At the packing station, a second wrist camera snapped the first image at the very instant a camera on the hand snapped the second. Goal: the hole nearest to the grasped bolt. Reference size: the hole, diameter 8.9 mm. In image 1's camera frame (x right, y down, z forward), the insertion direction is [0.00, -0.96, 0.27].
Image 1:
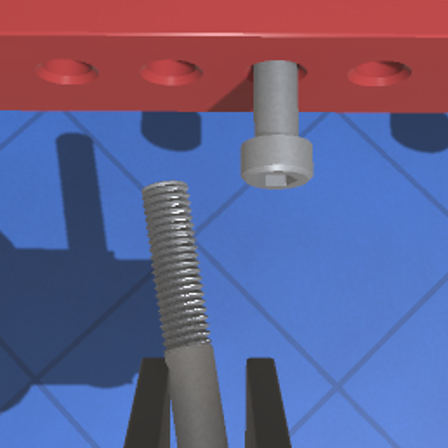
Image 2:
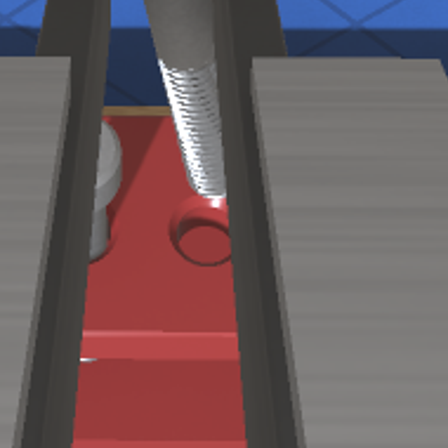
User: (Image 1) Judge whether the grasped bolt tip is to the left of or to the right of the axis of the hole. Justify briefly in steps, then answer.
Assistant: Tip at (164, 187), hole at (171, 72)
Gap along the axis ≈ 22.9 mm
Pushed straight in, it lands at (166, 60)
Its miss has a component of 4.9 px to the left
Scale that way ≈ 5.75 px/mm
Offset = 4.9 / 5.75 = 0.9 mm
So: left
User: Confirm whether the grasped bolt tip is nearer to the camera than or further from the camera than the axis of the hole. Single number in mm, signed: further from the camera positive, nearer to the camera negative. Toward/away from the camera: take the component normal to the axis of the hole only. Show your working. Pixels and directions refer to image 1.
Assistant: Image 1: tip at (164, 187), hole at (171, 72)
Image 2: tip at (217, 172), hole at (207, 229)
Let g be the gap along the axis, d the offset away from image 1's camera, and s the offset to the right in image 1
s ≈ -0.9 mm
In image 1 it looks 18.9 mm out along the axis: 0.92 g + 0.4 d = 18.9
In image 2 it looks 6.9 mm out along the axis: 0.5 g + 0.87 d - 0.02 s = 6.9
Solving: g = 22.8 mm, d = -5.2 mm
So: -5.2
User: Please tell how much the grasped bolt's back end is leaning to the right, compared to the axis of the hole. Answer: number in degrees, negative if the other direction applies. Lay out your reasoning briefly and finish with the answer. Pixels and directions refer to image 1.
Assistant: Tip at (164, 187)
30 mm back along its center line: (191, 367)
If it were straight, that would be at (160, 369)
The difference has a component of 30.2 px to the right
At about 6.4 px/mm, that's 30.2 / 6.4 = 4.7 mm
Its back end leans asin(4.7 / 30) = 9° that way, so its tip points to the left
So: 9
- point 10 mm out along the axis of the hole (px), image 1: (170, 125)
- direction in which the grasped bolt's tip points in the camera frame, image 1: [-0.15, -0.95, 0.26]
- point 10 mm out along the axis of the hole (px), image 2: (208, 190)
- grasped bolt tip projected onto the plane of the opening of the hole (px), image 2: (212, 265)
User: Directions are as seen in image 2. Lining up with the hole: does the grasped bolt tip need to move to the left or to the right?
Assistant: left
